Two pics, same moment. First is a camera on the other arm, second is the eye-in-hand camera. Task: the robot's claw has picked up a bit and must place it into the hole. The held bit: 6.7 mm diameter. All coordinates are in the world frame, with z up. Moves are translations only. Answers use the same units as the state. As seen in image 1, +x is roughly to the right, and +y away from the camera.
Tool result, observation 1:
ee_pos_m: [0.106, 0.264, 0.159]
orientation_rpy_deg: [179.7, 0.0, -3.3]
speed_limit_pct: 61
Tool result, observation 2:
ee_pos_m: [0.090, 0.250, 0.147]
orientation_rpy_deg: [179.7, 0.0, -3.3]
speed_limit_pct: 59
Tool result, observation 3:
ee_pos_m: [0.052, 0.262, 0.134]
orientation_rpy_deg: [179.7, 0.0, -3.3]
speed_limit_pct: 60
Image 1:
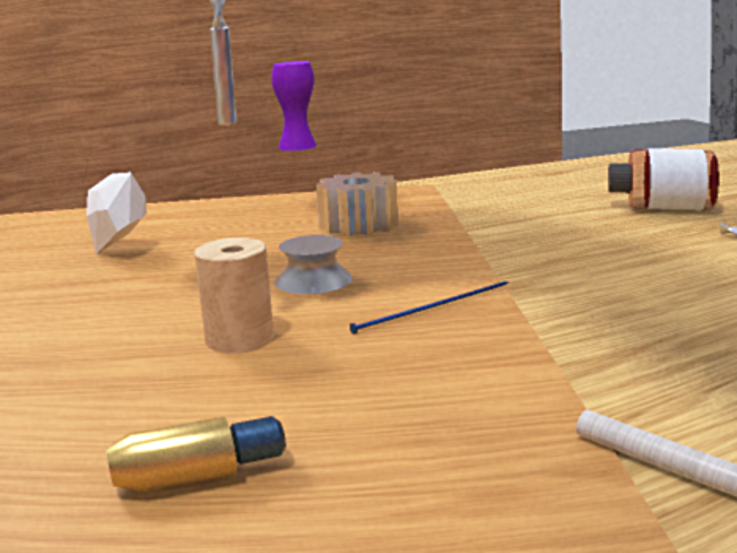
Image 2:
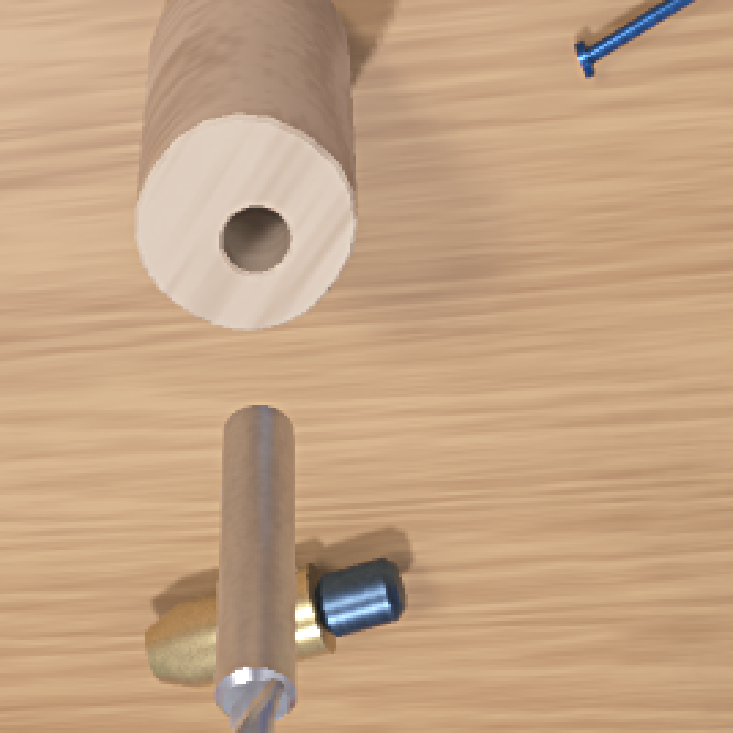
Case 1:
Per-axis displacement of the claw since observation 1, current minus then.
[-0.054, -0.002, -0.025]
